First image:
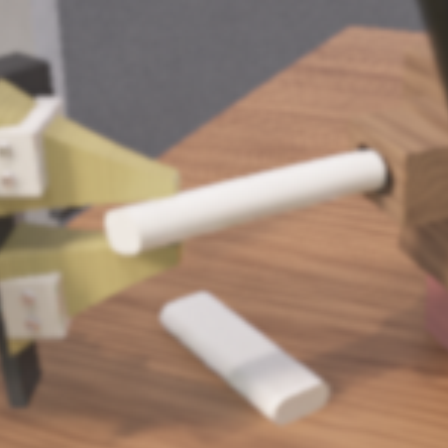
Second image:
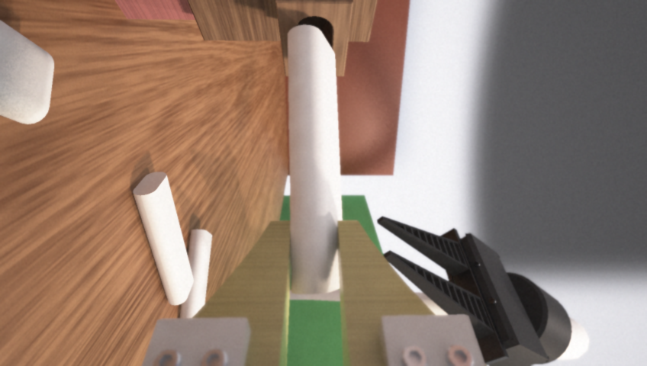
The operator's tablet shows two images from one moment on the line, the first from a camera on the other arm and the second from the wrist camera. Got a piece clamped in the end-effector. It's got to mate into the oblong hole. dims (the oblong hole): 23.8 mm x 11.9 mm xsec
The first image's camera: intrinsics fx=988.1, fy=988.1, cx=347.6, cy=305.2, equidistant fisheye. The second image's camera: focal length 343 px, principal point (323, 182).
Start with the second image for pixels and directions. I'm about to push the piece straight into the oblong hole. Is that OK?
Not yet. Tilt the piece's rear end 8° towards the camera, pivoting on its tip. Twist it 22° clockwise, as seen from its rear end. Move the piece 0.7 mm right and 2.4 mm away from the camera. Then push it straight in.

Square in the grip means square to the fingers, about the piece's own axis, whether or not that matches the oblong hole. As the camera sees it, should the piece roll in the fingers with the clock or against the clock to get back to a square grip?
with the clock

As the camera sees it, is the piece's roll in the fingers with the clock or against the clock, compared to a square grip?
against the clock

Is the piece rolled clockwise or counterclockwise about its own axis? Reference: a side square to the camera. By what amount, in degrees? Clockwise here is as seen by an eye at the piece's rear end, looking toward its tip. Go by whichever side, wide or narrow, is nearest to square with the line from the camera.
counterclockwise, 21°
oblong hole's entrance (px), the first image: (373, 170)
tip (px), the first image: (361, 171)
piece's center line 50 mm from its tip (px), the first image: (210, 208)
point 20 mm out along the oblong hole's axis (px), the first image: (312, 182)
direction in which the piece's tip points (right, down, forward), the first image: [0.82, -0.27, 0.51]
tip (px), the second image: (312, 46)
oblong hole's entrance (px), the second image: (314, 44)
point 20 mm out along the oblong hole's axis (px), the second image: (314, 96)
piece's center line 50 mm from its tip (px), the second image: (316, 197)
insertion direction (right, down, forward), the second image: [-0.01, -0.94, 0.33]
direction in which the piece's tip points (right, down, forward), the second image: [-0.03, -0.98, 0.19]
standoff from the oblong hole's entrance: 2.8 mm
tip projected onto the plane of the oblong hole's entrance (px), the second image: (312, 39)
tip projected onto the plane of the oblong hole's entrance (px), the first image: (370, 169)
